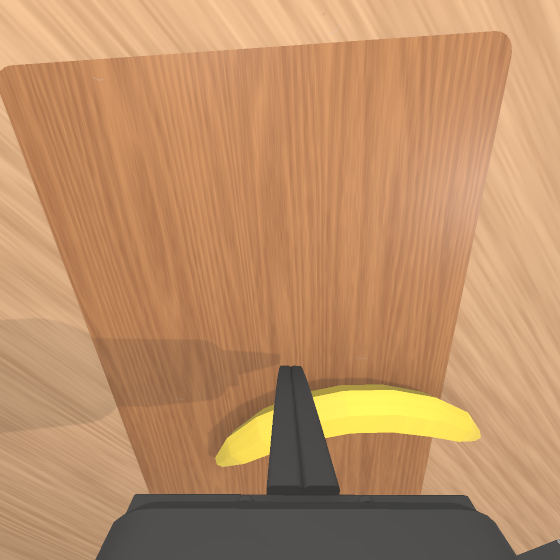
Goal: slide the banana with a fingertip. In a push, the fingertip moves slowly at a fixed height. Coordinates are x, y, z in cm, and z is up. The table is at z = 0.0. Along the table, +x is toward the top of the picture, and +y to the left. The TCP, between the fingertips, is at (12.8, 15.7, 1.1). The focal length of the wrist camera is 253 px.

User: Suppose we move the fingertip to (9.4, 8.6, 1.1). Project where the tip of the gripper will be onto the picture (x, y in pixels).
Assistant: (401, 412)

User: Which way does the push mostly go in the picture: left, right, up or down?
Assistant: right

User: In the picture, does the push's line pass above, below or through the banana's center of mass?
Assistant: Above it

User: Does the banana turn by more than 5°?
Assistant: Yes.

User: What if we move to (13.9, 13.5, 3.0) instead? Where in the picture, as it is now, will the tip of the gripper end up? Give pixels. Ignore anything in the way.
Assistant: (336, 376)
